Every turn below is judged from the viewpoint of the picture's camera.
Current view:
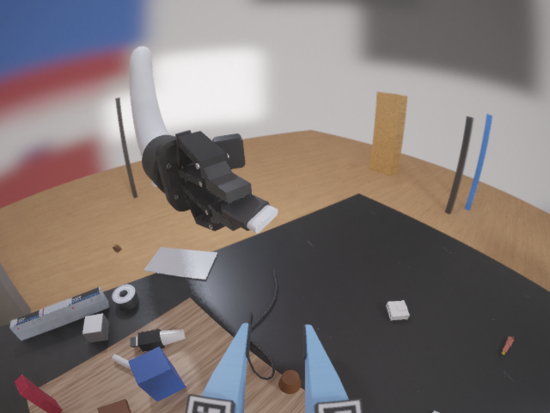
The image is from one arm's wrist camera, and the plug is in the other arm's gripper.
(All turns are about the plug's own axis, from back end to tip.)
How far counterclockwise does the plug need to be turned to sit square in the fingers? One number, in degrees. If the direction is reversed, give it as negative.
-16
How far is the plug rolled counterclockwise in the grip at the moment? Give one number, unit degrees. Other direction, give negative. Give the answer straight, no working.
16
